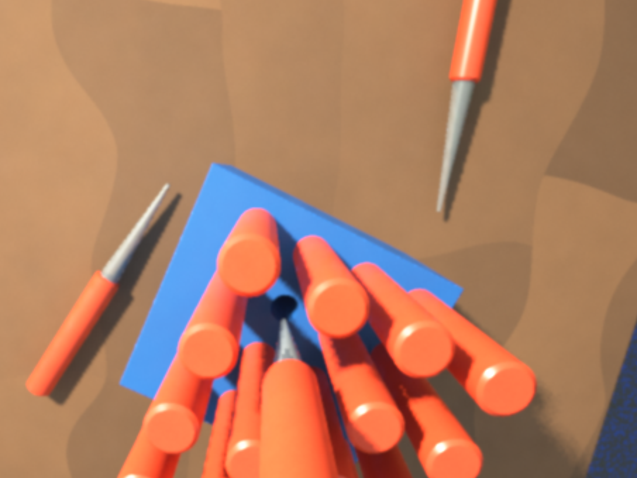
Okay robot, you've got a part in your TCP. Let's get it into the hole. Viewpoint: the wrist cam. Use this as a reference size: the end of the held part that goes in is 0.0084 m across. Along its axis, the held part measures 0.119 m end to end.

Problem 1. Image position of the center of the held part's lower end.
(283, 321)

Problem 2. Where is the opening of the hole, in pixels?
(284, 308)

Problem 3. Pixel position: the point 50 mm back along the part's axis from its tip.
(289, 383)

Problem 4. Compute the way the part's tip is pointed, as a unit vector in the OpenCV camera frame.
[0.03, -0.33, 0.94]

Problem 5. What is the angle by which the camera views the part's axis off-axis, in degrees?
16°

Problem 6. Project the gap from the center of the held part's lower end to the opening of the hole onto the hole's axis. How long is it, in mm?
Can't tell exactly when looking along the axis: about 3 to 21 mm. A side view would settle it.

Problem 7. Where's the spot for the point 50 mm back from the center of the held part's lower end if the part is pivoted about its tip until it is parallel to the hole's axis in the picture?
(289, 383)

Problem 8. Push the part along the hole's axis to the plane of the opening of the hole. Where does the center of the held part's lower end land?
(283, 313)

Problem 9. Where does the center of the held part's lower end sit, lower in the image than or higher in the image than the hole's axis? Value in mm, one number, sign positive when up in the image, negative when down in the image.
-1.8

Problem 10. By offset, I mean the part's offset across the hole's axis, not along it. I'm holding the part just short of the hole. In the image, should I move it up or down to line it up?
up

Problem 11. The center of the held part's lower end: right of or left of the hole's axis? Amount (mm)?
left, 0.5 mm

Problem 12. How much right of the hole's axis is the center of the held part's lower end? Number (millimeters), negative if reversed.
-0.5

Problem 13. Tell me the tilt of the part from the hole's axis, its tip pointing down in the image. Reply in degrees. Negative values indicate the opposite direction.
0

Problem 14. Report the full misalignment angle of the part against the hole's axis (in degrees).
0°
